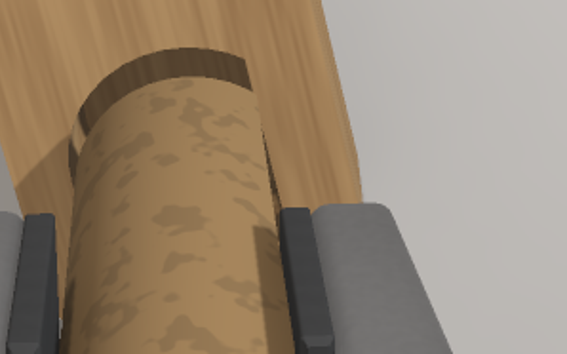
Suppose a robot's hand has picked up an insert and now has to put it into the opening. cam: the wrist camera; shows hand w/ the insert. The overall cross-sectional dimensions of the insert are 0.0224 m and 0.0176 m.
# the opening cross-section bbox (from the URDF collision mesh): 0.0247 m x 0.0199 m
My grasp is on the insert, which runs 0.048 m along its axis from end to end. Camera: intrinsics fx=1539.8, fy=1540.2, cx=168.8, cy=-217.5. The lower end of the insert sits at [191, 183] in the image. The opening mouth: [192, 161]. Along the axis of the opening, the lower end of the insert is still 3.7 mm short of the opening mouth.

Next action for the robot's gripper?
Tilt the insert's tail end 4° to the left, pivoting on its tip. Twist it 13° anticlockwise, as seen from its tail end. Then guide it straight in.
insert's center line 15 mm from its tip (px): [195, 269]
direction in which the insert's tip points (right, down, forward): [-0.01, -0.25, 0.97]
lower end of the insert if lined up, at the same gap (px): [190, 181]
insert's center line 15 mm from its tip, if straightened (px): [182, 273]
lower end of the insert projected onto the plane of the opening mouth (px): [192, 163]
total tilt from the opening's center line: 4°
